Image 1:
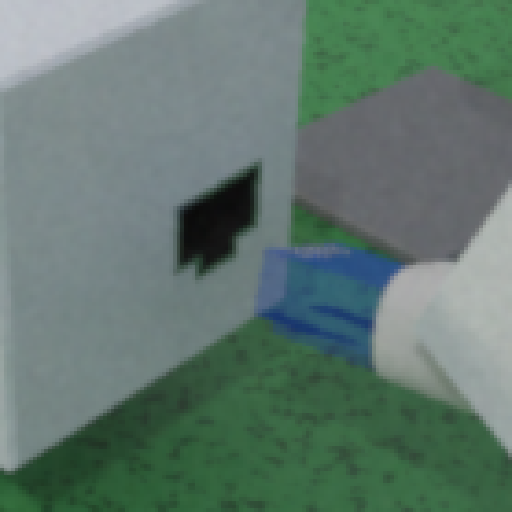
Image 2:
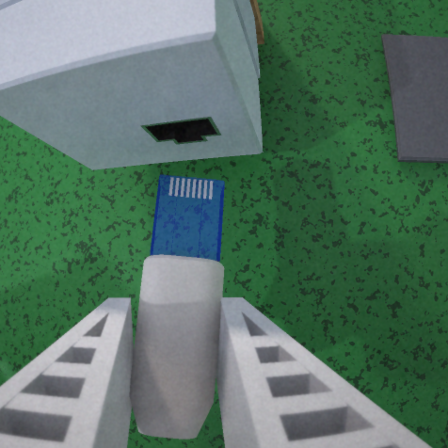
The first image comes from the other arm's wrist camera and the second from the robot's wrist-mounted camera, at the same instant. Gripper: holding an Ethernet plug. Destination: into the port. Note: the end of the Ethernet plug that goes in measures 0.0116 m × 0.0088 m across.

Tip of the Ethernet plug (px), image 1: (294, 277)
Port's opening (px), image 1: (218, 216)
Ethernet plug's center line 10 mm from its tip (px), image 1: (372, 304)
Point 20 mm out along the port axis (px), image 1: (374, 292)
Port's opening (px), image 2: (181, 130)
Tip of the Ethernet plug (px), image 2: (191, 184)
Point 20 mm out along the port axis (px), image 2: (179, 237)
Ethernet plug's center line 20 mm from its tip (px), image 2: (181, 292)
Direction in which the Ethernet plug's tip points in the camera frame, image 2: [0.10, -0.93, 0.35]
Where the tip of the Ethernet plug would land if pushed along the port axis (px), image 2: (191, 136)
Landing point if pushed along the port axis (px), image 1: (222, 241)
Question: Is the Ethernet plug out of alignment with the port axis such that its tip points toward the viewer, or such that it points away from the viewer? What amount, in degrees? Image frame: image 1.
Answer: 6° away
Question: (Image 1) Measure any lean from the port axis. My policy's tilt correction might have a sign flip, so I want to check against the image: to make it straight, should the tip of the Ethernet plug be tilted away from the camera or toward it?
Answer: The tip should be tilted toward the camera.
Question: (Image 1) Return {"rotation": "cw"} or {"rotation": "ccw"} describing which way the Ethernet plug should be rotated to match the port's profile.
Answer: {"rotation": "ccw"}
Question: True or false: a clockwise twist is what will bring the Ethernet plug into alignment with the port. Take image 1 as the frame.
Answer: False
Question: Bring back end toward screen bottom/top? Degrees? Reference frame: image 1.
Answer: Toward screen bottom, 6°
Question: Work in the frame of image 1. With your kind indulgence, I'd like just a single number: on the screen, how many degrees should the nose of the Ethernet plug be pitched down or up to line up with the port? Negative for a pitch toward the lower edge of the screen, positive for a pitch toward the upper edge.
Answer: +6°
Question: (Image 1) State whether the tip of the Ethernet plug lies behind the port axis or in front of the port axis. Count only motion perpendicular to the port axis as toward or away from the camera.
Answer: Behind
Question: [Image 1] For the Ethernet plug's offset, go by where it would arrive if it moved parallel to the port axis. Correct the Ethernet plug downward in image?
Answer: No
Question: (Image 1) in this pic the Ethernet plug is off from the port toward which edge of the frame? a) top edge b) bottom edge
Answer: b
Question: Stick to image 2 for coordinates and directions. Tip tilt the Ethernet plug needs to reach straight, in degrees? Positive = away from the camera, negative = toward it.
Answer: -8°
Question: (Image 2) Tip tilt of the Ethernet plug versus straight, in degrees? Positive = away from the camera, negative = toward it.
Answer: +8°
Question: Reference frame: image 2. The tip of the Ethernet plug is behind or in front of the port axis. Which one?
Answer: Behind
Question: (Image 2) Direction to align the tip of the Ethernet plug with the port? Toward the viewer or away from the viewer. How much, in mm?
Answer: 3 mm toward
